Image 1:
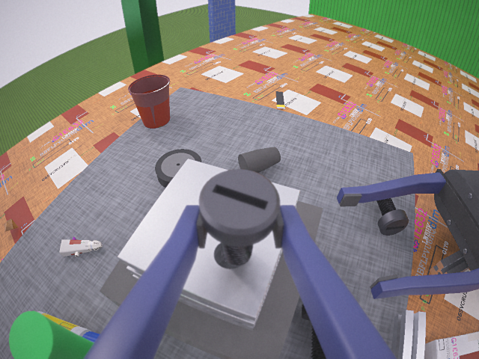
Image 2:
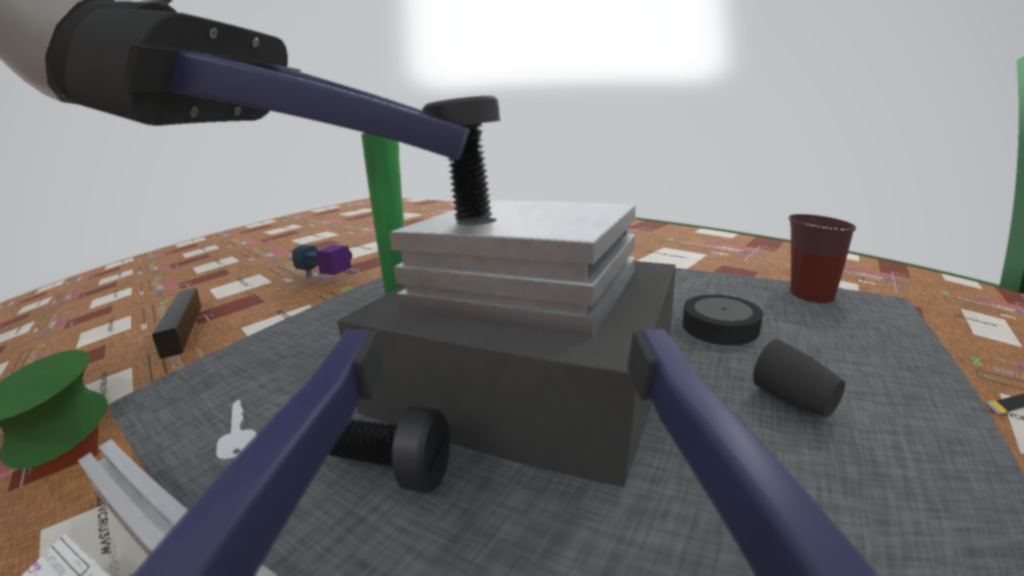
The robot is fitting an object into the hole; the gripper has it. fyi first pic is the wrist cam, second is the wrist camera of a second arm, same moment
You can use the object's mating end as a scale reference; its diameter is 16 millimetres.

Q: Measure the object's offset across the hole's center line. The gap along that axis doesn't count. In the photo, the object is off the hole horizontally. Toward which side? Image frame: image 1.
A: The right side
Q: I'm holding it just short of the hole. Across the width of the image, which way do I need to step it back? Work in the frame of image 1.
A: To the left.
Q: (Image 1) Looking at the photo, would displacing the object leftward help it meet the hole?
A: Yes
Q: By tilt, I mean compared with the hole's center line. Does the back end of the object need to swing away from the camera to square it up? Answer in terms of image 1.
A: Yes
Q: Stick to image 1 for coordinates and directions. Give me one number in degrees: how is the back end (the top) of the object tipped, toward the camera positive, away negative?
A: +3°
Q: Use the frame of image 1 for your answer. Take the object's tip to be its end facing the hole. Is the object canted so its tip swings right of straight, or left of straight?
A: Left
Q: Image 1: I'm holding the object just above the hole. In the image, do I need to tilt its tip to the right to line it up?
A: Yes
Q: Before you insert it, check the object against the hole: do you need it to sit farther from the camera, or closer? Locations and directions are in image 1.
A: Farther
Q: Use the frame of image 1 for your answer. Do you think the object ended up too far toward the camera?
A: Yes
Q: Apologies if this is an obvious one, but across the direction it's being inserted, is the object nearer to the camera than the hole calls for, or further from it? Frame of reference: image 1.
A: nearer
